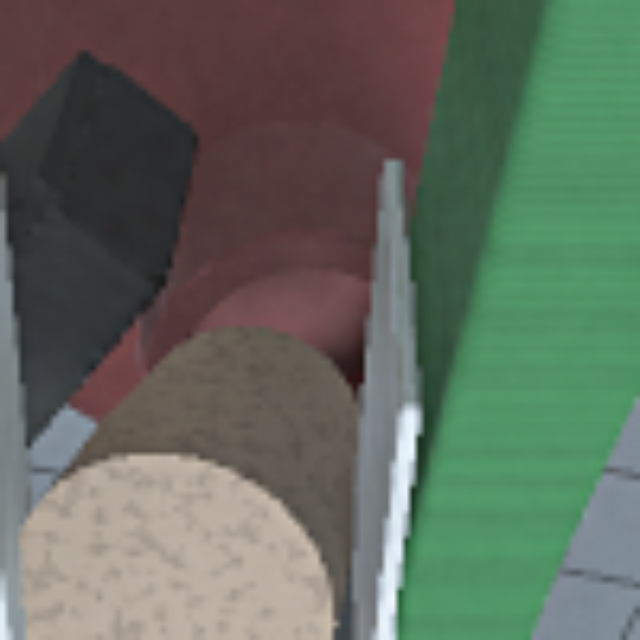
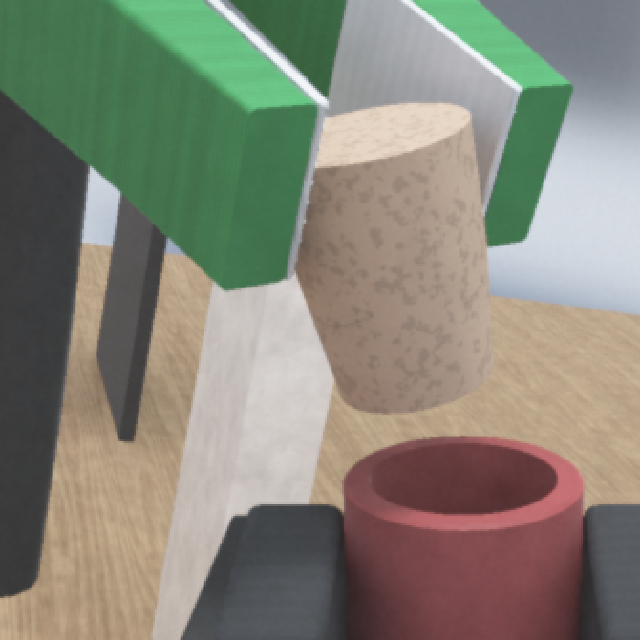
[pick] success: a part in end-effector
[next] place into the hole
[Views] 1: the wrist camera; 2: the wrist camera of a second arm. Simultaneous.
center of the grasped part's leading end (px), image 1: (251, 435)
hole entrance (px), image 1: (306, 400)
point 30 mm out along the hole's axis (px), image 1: (327, 598)
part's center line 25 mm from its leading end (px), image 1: (169, 609)
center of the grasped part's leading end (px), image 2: (416, 377)
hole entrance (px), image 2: (463, 476)
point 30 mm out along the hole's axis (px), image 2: (463, 184)
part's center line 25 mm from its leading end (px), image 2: (366, 133)
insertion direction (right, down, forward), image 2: [0.00, 0.96, 0.27]
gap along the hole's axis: 11.0 mm
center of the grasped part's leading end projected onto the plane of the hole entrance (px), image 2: (417, 480)
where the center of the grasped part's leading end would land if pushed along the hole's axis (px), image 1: (247, 372)
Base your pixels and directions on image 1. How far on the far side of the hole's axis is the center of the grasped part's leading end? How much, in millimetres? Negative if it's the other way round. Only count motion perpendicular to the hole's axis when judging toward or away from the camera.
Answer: -2.6
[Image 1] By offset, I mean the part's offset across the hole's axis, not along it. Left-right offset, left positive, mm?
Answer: 4.0 mm
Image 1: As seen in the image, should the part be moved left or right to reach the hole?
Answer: Right
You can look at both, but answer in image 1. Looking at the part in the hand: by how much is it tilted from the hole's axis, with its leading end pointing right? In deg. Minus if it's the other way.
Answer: 12
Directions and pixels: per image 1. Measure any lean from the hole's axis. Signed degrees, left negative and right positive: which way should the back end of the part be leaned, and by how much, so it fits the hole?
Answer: +12°
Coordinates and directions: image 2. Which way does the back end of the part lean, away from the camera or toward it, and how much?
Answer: Toward the camera, 7 degrees.
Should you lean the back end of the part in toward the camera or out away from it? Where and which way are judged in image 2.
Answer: away
